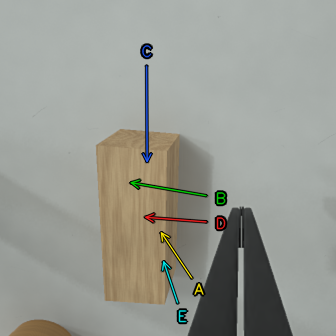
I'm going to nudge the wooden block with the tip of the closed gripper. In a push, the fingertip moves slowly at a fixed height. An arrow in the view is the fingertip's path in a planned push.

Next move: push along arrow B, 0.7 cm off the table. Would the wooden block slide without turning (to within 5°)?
No
